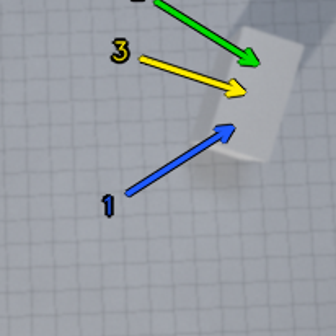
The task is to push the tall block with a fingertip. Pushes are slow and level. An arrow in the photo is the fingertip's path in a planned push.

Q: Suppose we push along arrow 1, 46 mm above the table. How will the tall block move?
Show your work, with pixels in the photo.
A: The push goes from (128, 193) to (231, 127).
In the photo, it goes mostly right.
The center of mass is at (240, 98). Projected to the push's height, it's at (245, 97).
The push's line passes below the center of mass.
Pushing right, below the center of mass, turns it counterclockwise.
Answer: It slides, and turns counterclockwise by about 15° (seen from above).
